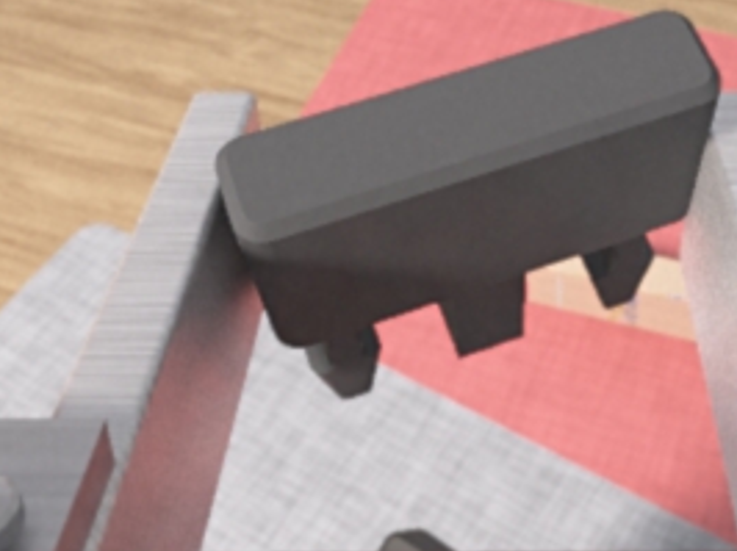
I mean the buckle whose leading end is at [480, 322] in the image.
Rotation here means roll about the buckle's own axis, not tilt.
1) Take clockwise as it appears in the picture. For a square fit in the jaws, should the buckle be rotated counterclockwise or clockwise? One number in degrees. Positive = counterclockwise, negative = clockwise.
-20
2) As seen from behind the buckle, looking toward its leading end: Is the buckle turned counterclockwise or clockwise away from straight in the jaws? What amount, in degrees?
Counterclockwise, 20°
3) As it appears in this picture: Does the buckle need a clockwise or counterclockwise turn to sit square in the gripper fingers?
Clockwise
